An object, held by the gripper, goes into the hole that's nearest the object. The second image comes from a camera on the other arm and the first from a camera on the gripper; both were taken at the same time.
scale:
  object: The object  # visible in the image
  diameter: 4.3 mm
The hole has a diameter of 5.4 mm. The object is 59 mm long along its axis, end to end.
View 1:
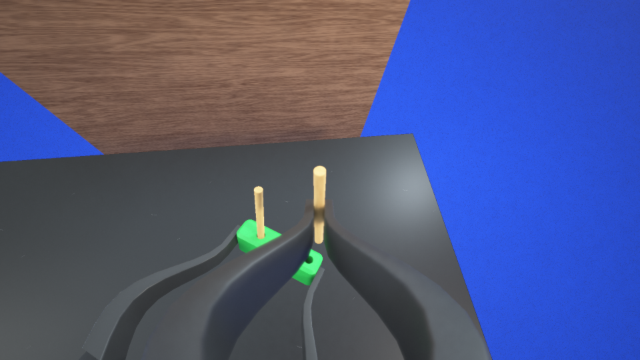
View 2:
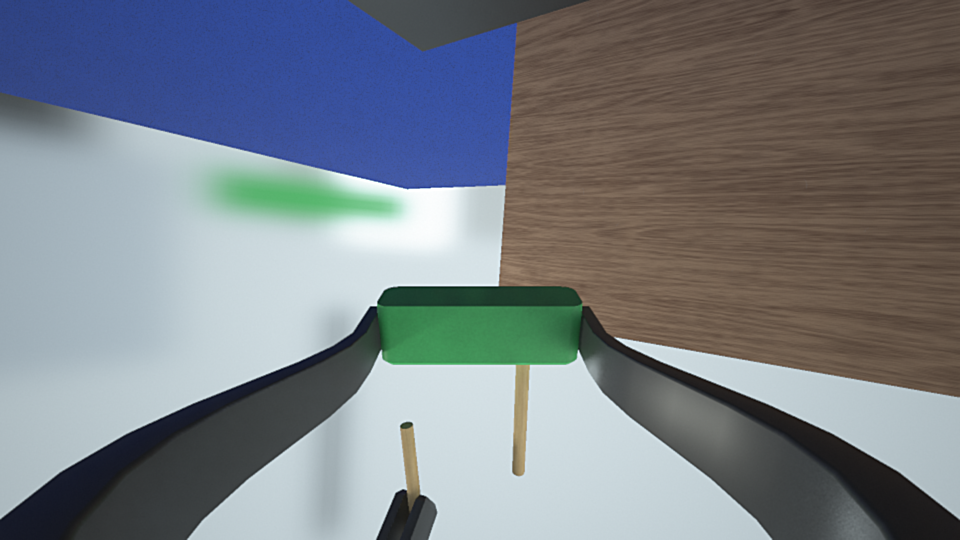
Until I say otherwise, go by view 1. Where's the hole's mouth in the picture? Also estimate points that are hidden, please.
(308, 259)
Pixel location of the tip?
(318, 239)
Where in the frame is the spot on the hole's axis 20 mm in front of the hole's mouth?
(312, 243)
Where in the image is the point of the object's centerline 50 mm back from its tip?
(319, 186)
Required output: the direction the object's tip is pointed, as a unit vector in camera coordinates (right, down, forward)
[-0.01, 0.58, 0.81]
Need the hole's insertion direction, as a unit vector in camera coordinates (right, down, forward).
[-0.14, 0.66, 0.73]
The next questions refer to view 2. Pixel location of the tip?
(406, 425)
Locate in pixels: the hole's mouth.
(410, 355)
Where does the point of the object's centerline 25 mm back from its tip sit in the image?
(414, 493)
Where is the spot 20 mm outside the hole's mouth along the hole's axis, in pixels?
(413, 410)
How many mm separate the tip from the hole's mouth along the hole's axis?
25.9 mm
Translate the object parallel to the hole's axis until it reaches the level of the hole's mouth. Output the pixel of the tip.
(401, 354)
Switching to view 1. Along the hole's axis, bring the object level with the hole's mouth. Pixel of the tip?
(312, 261)
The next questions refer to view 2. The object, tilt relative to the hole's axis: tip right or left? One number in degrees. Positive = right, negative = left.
-2
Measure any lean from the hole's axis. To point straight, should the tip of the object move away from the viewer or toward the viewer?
toward
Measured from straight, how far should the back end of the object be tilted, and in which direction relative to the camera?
10°, away from the camera
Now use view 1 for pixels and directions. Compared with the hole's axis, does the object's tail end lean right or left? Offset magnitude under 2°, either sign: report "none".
Left
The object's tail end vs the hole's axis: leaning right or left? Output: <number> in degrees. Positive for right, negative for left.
-6
